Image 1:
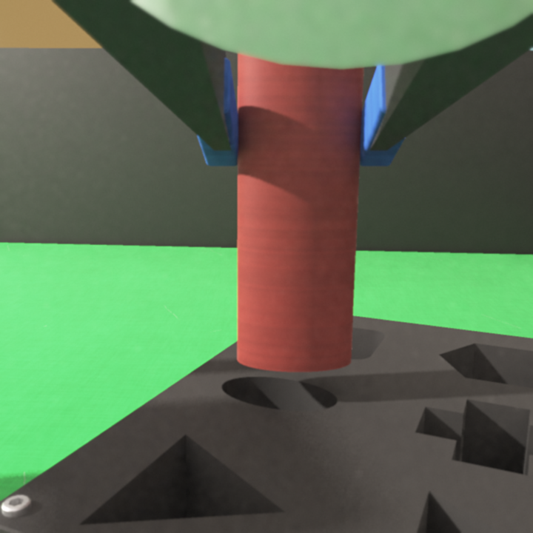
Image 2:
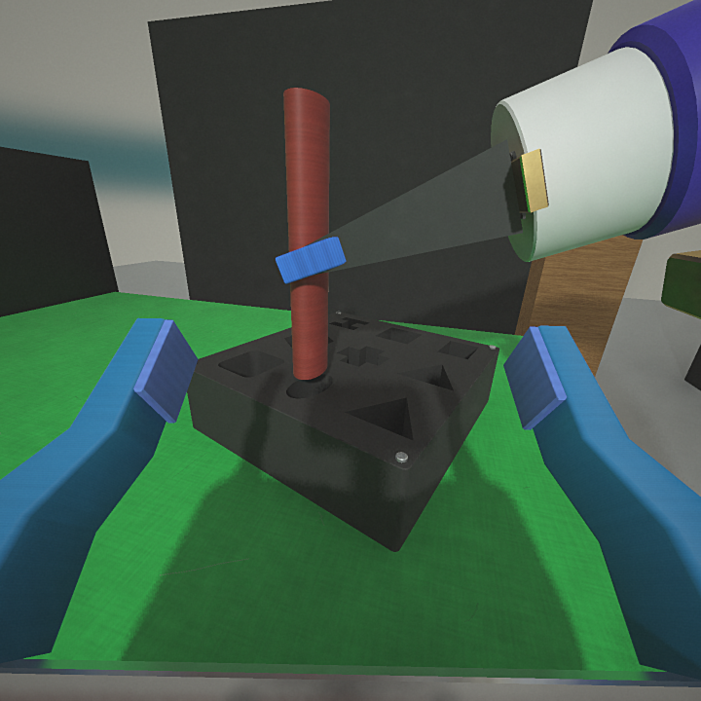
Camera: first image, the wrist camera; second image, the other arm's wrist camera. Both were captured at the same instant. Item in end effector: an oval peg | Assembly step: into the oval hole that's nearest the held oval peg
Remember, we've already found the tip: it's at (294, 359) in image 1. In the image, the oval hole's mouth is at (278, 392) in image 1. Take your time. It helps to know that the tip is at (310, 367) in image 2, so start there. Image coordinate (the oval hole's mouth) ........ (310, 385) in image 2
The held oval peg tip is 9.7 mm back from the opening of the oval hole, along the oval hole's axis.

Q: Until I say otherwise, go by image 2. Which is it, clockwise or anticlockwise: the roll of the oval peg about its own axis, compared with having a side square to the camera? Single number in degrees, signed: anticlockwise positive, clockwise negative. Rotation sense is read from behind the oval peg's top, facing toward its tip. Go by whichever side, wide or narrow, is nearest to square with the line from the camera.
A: -19
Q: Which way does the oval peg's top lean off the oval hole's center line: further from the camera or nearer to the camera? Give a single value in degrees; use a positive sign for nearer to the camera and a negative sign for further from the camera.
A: 0
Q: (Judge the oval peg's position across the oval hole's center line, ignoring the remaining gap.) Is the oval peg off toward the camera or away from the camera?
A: away from the camera
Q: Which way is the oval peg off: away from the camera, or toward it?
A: away
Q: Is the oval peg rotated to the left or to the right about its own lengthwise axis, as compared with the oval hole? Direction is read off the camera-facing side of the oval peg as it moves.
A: Right
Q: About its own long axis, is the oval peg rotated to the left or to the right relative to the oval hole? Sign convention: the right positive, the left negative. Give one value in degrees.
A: 22
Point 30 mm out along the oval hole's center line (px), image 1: (279, 292)
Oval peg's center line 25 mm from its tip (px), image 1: (296, 275)
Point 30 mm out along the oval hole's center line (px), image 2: (310, 338)
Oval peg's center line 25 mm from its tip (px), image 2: (310, 328)
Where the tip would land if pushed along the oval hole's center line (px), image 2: (311, 381)
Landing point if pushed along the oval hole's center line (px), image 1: (293, 391)
